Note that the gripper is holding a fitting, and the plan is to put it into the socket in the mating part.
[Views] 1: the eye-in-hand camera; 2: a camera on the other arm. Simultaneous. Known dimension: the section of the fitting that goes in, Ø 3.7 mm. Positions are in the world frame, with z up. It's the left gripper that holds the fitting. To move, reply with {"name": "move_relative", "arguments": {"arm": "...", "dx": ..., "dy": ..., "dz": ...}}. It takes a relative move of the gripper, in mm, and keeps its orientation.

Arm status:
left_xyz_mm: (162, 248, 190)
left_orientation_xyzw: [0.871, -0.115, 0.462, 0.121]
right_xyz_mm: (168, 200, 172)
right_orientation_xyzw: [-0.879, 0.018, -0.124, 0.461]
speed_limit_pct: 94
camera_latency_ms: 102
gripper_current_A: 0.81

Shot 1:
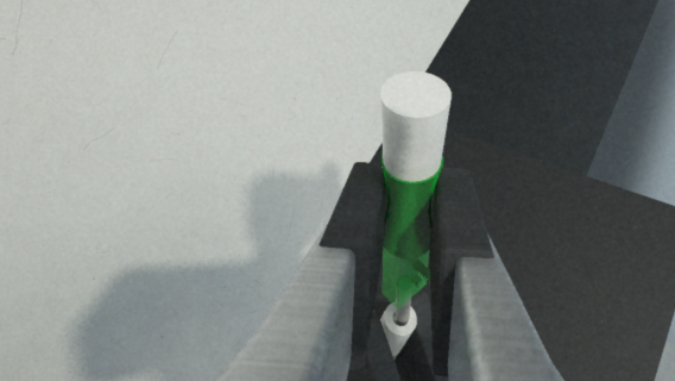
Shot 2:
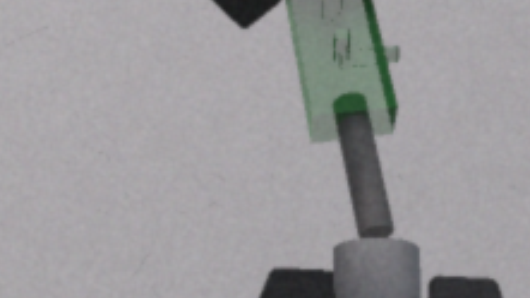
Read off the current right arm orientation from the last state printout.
[-0.879, 0.018, -0.124, 0.461]
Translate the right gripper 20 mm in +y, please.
{"name": "move_relative", "arguments": {"arm": "right", "dx": 0, "dy": 20, "dz": 0}}
